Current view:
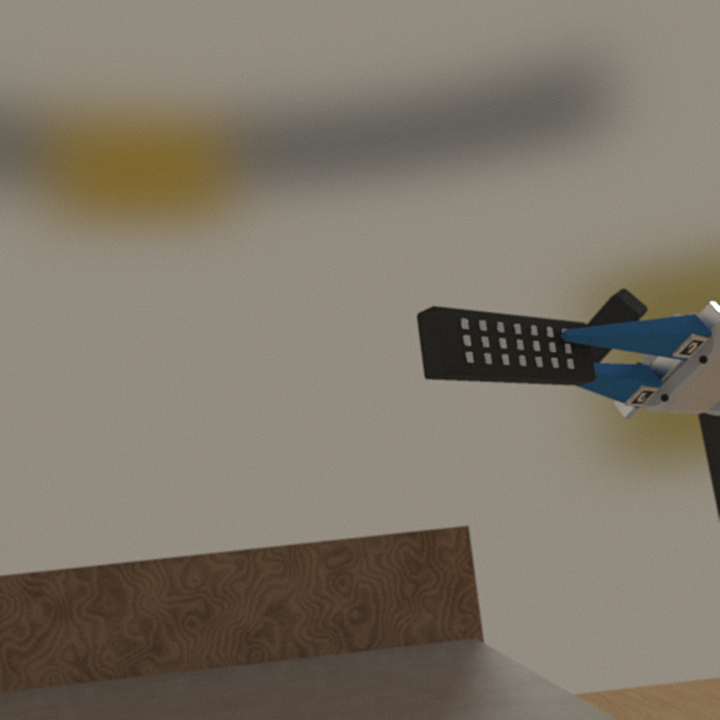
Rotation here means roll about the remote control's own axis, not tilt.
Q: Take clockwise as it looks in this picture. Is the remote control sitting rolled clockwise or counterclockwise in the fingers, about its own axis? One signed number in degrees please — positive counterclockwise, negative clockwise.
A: -30
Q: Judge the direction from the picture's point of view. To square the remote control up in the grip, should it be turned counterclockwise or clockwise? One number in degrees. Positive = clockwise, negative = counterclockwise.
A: -30
